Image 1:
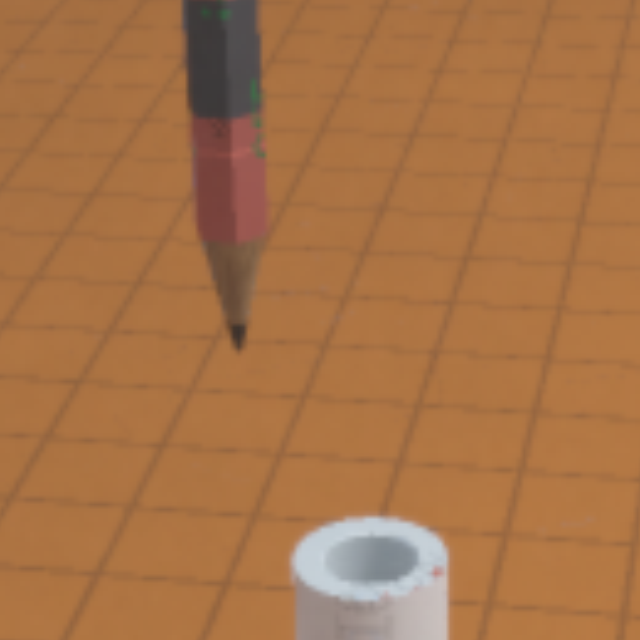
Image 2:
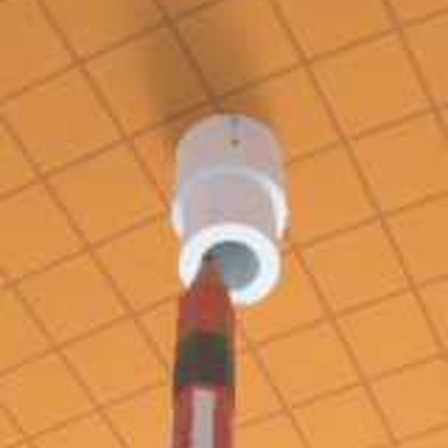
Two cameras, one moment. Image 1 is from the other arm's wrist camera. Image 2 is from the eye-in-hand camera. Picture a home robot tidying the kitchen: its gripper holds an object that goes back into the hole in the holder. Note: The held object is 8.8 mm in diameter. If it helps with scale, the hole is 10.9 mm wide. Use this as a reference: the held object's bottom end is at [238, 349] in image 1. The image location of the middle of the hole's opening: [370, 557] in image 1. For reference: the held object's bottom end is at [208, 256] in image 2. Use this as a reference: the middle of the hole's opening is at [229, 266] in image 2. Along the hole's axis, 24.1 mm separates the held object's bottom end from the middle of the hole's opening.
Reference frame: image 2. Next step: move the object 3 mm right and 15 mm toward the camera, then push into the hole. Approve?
Not yet. That move goes the wrong way. Shift the object 3 mm right and 15 mm away from the camera. Then push it straight in.
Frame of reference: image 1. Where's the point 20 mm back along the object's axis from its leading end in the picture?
[229, 186]
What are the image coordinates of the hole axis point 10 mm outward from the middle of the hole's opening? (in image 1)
[368, 483]
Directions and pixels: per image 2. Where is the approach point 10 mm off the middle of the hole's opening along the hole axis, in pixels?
[229, 293]
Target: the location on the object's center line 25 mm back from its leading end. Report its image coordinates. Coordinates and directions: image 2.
[205, 338]
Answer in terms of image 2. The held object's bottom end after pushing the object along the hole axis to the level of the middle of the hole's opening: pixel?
[210, 192]
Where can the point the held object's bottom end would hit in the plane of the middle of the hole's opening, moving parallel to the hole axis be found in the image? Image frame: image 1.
[247, 531]
